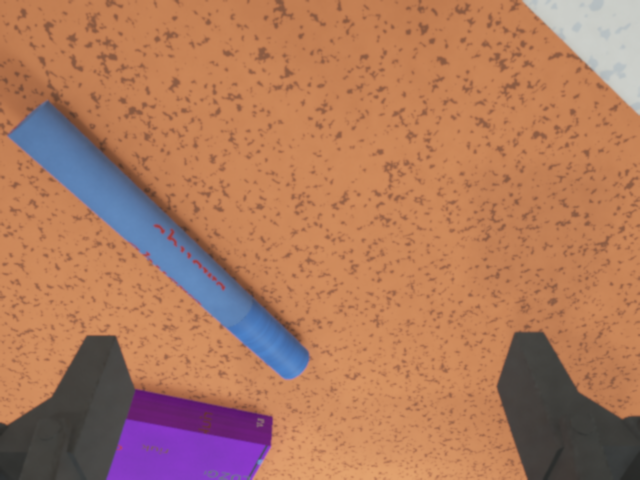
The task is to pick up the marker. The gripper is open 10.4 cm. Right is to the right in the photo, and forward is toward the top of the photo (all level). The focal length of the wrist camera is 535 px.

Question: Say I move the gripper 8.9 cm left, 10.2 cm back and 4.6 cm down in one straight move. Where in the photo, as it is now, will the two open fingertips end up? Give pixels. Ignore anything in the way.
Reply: (8, 426) and (235, 424)

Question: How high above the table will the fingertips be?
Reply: 1.8 cm

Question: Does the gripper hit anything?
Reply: No.

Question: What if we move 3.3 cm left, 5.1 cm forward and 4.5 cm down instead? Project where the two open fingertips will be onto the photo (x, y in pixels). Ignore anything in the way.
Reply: (8, 120) and (380, 118)
